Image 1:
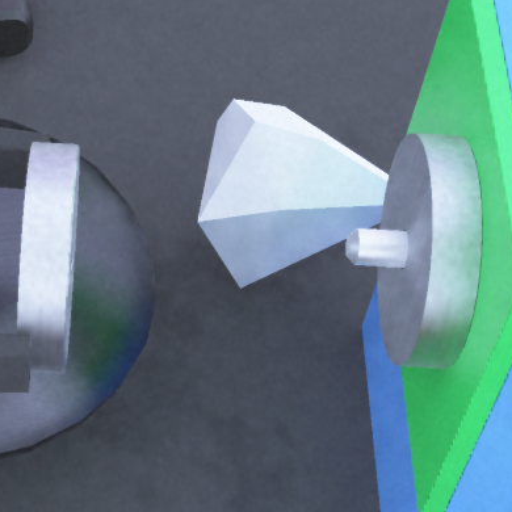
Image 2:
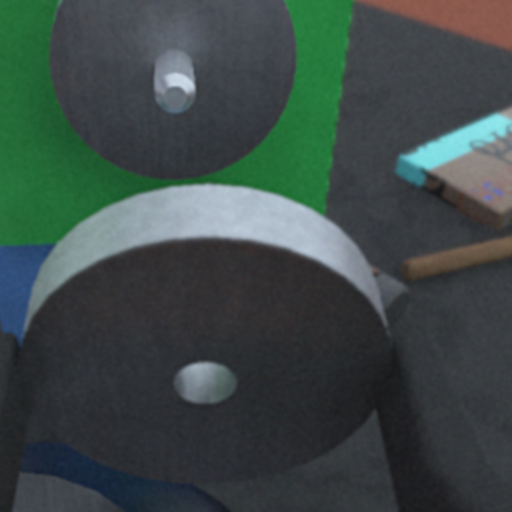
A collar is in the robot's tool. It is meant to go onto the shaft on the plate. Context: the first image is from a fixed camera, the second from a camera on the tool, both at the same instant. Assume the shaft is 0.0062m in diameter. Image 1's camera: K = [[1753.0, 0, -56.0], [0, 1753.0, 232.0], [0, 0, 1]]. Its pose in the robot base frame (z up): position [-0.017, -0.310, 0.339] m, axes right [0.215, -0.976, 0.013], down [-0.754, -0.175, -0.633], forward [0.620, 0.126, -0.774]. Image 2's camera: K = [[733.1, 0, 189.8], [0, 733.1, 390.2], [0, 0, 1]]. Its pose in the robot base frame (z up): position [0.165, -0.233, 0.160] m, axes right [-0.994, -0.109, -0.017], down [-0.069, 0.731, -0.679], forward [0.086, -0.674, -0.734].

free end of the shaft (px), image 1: (347, 246)
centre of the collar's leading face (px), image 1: (72, 259)
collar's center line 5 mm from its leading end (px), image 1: (43, 257)
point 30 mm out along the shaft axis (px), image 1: (169, 235)
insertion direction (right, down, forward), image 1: [1.00, 0.06, -0.03]
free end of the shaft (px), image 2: (175, 97)
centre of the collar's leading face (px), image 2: (204, 331)
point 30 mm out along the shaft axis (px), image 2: (181, 209)
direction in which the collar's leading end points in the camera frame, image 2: [0.00, -0.76, 0.64]
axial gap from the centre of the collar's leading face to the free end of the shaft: 46.0 mm
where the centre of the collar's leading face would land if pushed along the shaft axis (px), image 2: (188, 132)
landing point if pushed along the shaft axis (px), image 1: (342, 275)
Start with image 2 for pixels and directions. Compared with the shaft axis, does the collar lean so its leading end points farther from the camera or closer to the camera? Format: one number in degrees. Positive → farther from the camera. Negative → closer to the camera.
-3
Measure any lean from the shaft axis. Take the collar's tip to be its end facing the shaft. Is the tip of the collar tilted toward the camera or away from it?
toward
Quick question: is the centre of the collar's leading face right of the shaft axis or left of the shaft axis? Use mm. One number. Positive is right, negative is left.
+1.7
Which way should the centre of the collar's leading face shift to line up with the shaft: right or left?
left
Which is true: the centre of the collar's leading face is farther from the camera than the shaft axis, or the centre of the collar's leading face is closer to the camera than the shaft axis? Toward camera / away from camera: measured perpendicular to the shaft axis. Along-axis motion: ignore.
farther
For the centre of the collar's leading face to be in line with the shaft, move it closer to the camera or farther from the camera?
closer
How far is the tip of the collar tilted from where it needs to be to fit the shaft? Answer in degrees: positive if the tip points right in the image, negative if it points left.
+2°
